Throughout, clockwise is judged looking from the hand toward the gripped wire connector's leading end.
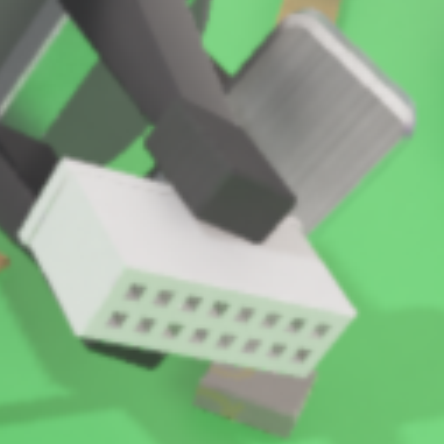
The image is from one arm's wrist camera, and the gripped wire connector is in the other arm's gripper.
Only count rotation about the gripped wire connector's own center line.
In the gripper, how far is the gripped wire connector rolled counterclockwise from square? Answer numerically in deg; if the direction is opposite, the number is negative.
-9

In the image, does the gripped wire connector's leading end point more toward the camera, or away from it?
Toward
